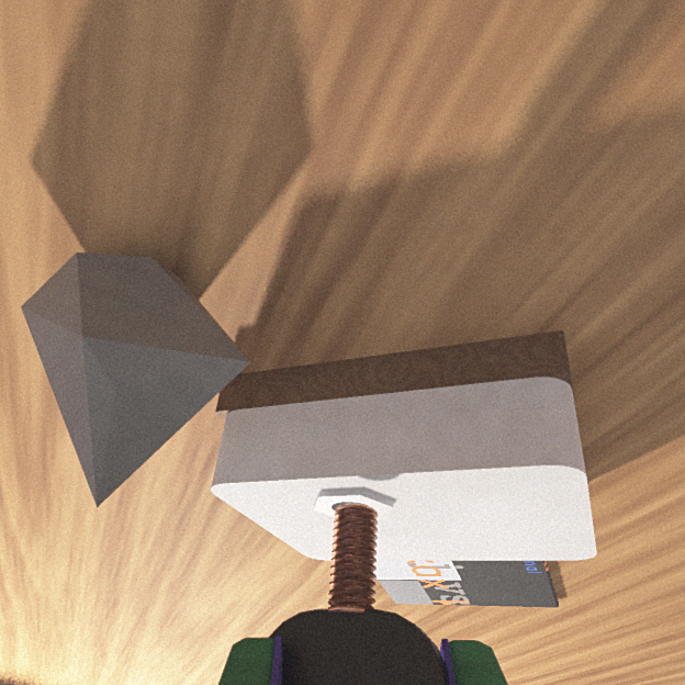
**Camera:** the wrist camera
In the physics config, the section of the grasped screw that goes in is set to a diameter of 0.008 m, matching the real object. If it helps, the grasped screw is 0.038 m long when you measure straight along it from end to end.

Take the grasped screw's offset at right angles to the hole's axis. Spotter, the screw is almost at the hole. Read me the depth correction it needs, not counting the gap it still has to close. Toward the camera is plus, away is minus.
-9.7 mm

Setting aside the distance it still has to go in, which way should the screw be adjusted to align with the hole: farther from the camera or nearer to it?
Farther

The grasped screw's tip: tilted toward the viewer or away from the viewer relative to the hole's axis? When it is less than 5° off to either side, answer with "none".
none

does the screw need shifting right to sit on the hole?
no

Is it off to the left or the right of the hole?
right

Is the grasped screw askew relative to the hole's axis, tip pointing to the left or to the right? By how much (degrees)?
1° left

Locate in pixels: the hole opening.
(352, 508)

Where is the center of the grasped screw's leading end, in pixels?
(356, 511)

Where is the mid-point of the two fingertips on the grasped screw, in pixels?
(361, 646)

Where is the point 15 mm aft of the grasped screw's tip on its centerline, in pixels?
(351, 601)

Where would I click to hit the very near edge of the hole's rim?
(352, 501)

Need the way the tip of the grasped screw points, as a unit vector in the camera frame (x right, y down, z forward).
[0.08, -0.80, 0.59]

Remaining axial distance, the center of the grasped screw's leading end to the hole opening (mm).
3.4 mm

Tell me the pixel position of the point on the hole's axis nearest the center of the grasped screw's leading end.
(351, 526)

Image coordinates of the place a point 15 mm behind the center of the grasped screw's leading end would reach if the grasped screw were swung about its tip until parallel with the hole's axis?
(350, 602)

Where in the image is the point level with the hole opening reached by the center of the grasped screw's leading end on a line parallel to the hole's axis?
(357, 492)
